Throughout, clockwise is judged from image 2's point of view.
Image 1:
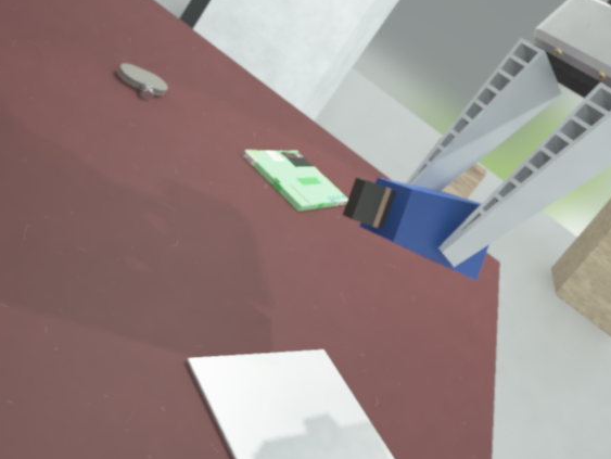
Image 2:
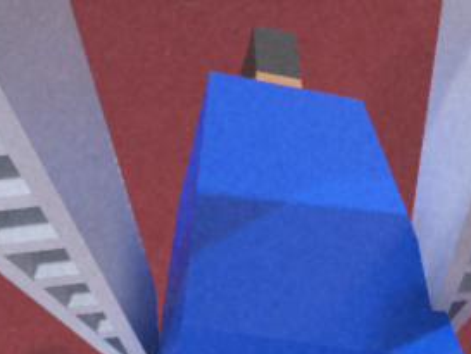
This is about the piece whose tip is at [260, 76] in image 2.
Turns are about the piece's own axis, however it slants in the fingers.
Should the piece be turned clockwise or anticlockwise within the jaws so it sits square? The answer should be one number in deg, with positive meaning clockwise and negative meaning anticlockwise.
-19
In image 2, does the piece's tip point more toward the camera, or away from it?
away
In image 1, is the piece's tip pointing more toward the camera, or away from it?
toward
